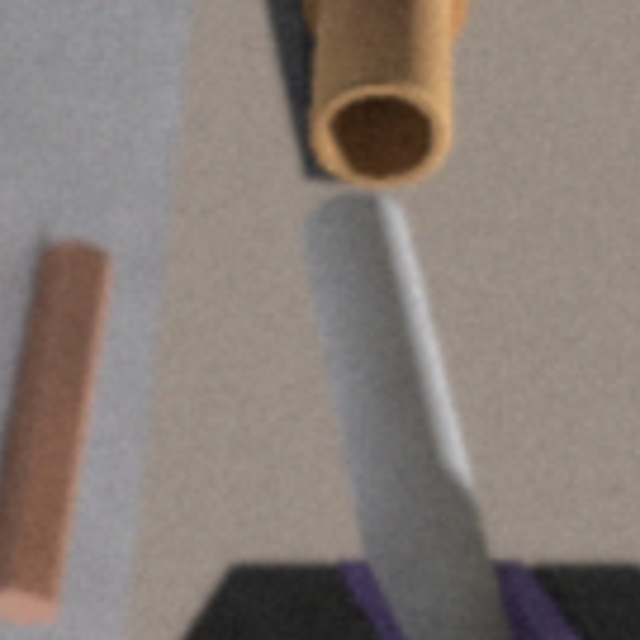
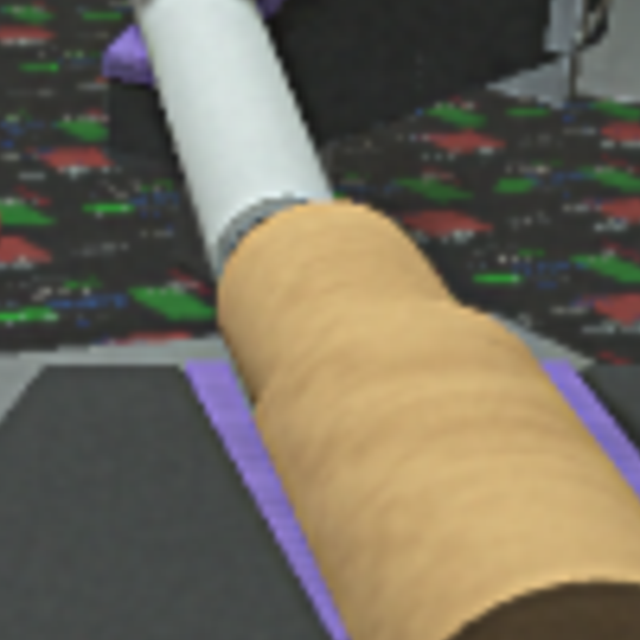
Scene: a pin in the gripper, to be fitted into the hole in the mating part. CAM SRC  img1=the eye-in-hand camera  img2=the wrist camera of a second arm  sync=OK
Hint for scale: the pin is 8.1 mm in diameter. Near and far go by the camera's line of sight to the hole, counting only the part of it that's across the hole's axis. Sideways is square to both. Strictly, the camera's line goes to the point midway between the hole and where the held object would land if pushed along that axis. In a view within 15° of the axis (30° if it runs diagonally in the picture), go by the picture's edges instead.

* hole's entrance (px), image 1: x=379, y=137
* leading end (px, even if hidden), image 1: x=350, y=224
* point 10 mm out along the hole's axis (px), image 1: x=376, y=215
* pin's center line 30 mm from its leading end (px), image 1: x=417, y=517
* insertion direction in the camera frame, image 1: [0.15, -0.71, 0.69]
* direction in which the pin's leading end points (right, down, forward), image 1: [-0.04, -0.72, 0.69]
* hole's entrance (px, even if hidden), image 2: x=322, y=299
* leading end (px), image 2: x=283, y=262
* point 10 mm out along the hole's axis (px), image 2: x=287, y=238
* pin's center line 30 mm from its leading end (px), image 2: x=205, y=40
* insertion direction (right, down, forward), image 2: [0.00, 0.26, -0.96]
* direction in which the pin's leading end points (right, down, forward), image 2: [0.01, 0.44, -0.90]
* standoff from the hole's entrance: 12 mm
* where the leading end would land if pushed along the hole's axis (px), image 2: x=323, y=334
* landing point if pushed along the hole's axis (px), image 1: x=355, y=133
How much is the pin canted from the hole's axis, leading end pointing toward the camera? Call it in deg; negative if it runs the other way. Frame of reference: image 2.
-10
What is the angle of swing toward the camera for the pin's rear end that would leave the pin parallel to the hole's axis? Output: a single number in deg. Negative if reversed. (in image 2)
-10
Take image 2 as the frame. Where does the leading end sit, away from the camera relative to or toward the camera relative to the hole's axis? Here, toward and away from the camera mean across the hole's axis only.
away
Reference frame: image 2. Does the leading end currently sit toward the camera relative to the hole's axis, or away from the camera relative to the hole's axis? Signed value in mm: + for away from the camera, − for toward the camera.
2
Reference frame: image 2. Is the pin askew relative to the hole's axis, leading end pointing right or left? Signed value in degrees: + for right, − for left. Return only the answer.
-5
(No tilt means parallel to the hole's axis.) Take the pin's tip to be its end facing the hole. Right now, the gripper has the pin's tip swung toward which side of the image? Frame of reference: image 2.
Left
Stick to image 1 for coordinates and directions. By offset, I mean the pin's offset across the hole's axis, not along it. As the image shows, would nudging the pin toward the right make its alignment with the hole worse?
No
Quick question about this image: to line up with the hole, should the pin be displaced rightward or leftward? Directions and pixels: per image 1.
It should be displaced rightward.
